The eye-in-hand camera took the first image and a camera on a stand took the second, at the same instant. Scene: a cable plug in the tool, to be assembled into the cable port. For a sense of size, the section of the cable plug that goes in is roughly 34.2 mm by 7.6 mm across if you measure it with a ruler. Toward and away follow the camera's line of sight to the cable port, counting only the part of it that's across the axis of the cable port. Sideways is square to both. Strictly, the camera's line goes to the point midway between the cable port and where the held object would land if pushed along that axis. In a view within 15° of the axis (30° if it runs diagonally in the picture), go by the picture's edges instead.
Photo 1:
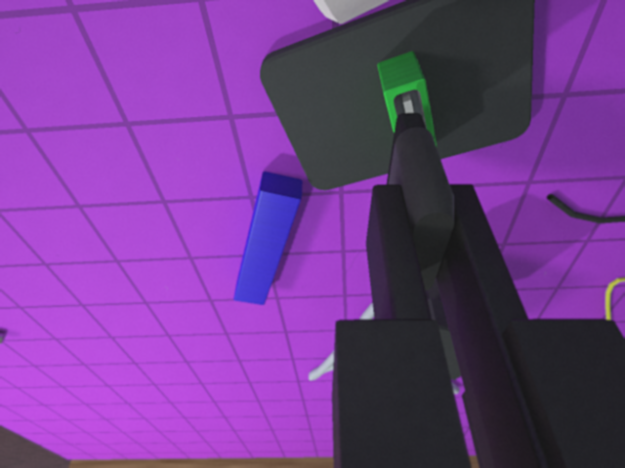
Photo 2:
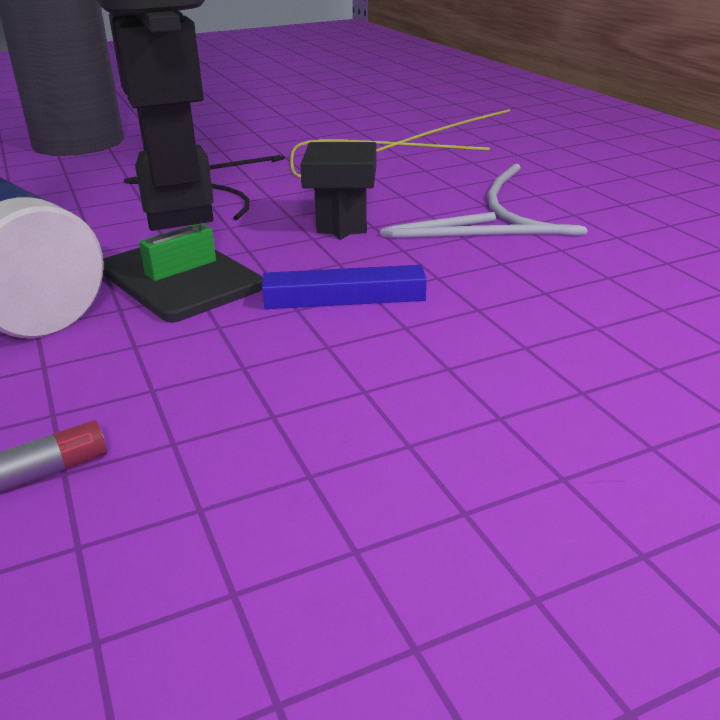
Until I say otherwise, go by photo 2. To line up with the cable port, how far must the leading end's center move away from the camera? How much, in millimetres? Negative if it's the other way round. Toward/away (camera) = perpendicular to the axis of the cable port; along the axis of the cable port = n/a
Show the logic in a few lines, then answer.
Photo 2: leading end at (181, 224), cable port at (175, 234)
Photo 1: leading end at (401, 160), cable port at (415, 138)
Let g be the gap along the axis, d the offset away from photo 2's camera, and s the offset to the right in photo 2
s ≈ 3.8 mm
In photo 2 it looks 5.1 mm out along the axis: 0.93 g + 0.37 d = 5.1
In photo 1 it looks -6.0 mm across the axis (right is positive): 0.87 d - 0.49 s = -6.0
Solving: g = 7.4 mm, d = -4.8 mm
=> 4.8

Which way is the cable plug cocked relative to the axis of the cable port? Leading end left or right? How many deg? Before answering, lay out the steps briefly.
Leading end at (181, 224)
20 mm back along its center line: (176, 188)
If it were straight, that would be at (176, 188)
The difference has a component of 0.1 px left
At about 1.95 px/mm, that's 0.1 / 1.95 = 0.1 mm
Its tail end leans asin(0.1 / 20) = 0° that way
=> 0 deg

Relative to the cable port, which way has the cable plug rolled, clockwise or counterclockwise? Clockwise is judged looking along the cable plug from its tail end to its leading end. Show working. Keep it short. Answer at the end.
Across its leading end, its midline runs from (149, 229) to (213, 219)
Matched to the cable port, that would run from (152, 232) to (209, 215)
So it's rolled about 19° clockwise
=> Clockwise
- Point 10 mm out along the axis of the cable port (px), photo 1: (420, 157)
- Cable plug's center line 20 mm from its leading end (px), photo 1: (411, 202)
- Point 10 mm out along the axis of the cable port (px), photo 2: (173, 217)
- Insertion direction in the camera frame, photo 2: [0.02, 0.85, 0.52]
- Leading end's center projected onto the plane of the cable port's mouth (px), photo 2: (183, 236)
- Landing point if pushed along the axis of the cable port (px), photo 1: (398, 147)

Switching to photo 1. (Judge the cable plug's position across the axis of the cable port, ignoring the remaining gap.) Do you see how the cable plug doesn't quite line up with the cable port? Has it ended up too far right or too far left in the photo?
It's ended up too far left.

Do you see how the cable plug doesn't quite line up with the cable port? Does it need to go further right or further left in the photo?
It needs to go further right.
